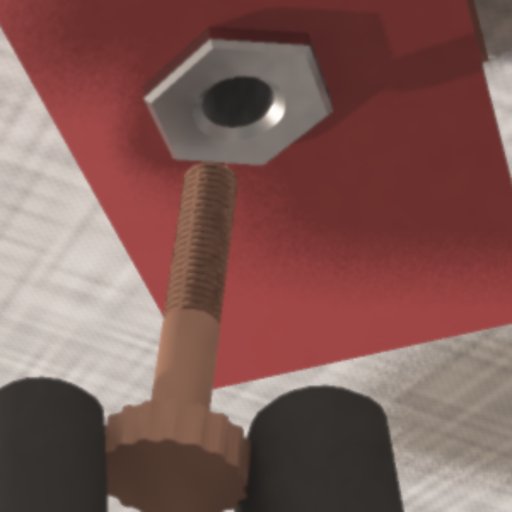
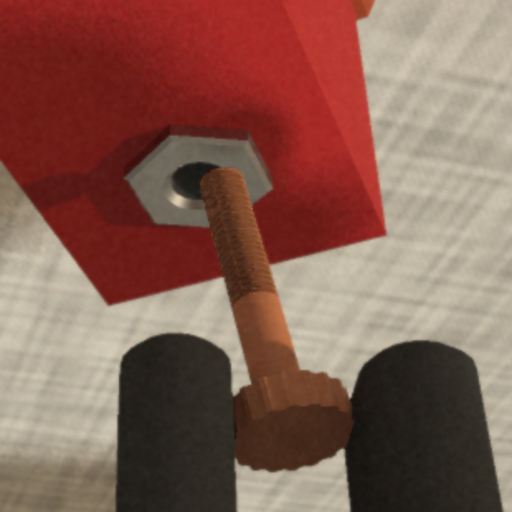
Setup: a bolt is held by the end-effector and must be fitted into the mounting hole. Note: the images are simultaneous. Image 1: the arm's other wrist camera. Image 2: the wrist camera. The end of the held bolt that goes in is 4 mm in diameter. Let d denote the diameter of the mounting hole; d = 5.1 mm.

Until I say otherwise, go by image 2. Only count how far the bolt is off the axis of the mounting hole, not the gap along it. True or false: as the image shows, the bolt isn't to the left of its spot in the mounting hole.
True
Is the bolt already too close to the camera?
Yes
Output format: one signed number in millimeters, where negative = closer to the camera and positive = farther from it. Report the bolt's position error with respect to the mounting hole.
-4.0
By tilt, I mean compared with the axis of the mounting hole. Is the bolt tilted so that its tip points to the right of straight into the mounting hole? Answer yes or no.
no
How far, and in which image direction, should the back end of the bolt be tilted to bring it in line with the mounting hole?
10° to the left
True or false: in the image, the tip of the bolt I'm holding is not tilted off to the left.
False
